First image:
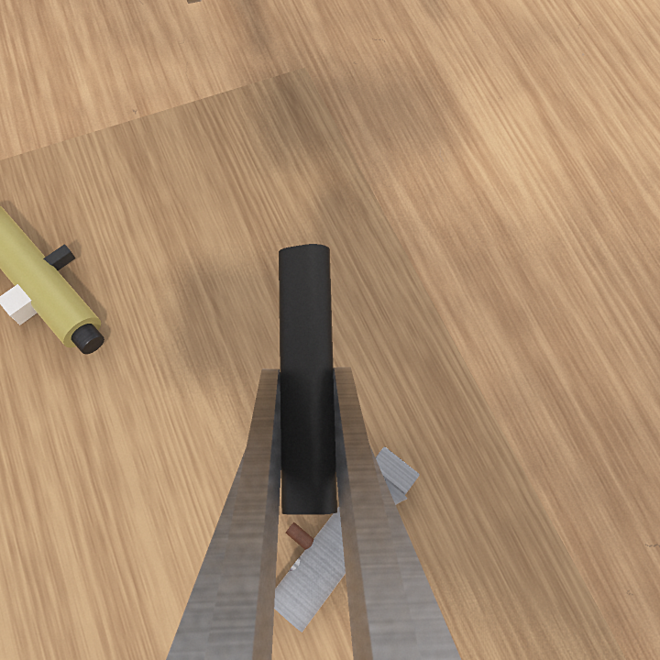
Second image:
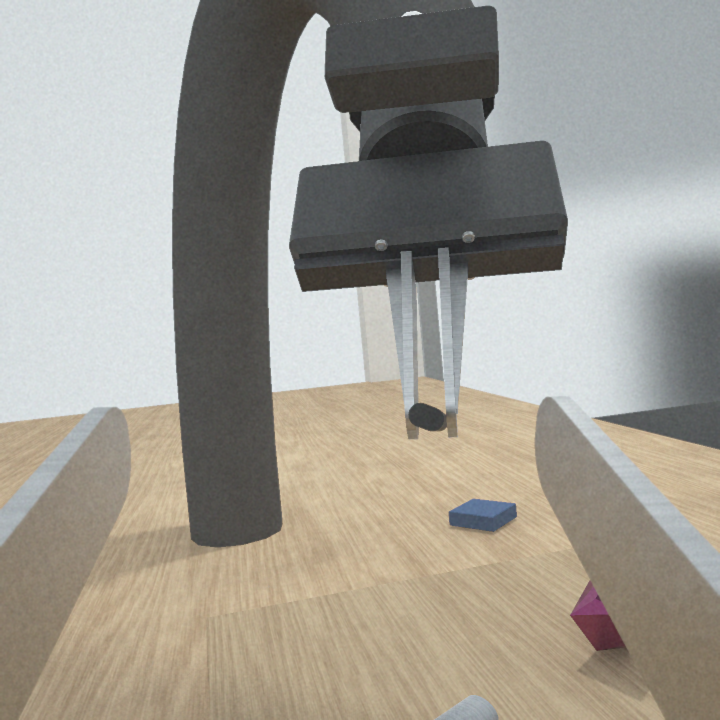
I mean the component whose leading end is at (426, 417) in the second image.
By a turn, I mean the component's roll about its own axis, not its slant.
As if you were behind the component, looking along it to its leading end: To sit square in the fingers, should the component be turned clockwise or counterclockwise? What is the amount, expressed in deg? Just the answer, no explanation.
clockwise, 23.9°

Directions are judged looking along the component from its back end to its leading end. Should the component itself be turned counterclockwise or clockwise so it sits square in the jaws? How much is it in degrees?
clockwise, 23.9°
